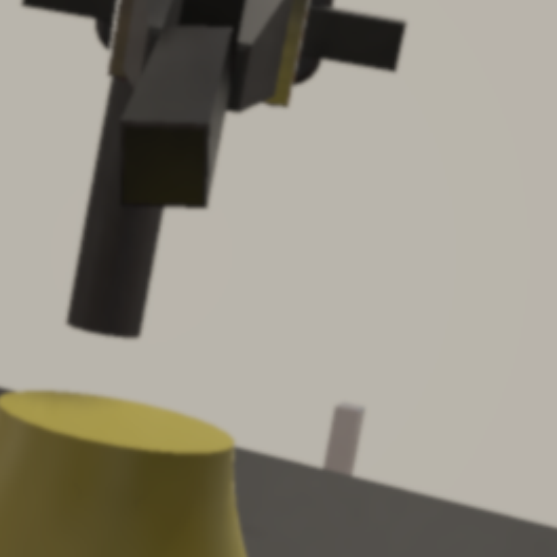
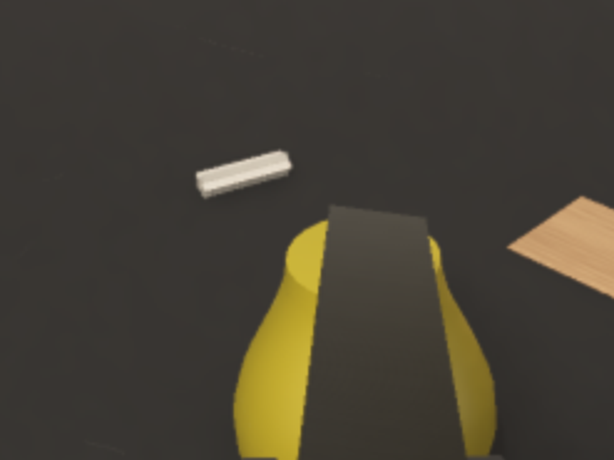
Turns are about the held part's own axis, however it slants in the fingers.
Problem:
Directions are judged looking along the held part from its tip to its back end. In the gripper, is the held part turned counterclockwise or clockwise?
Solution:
Counterclockwise
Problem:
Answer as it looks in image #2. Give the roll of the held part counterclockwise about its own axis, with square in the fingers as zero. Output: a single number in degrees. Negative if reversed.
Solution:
-8.4
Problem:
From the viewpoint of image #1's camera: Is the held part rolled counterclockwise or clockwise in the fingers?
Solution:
Counterclockwise
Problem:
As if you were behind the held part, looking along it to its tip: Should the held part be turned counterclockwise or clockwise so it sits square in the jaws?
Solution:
Counterclockwise
